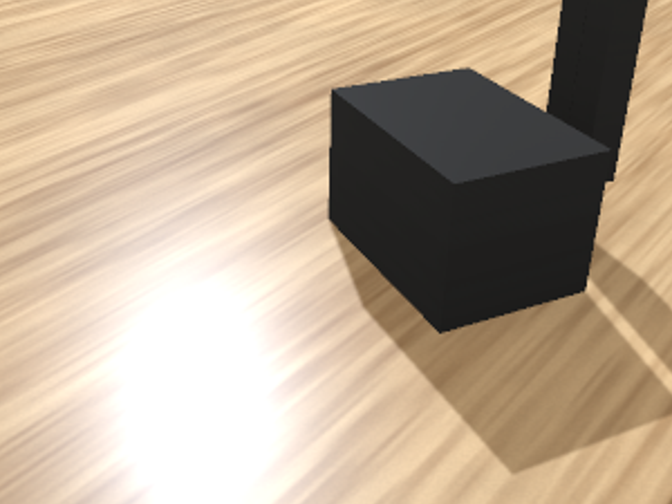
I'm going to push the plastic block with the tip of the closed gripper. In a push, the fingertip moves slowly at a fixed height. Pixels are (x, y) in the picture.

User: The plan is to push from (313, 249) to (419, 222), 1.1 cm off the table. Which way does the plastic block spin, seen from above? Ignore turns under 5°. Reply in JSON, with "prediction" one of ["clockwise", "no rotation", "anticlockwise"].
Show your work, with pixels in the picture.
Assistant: In the picture, it goes mostly right.
The center of mass is at (455, 188). Projected to the push's height, it's at (453, 214).
The push's line passes through the center of mass.
Pushing right, through the center of mass, slides it with almost no turn.
Answer: {"prediction": "no rotation"}
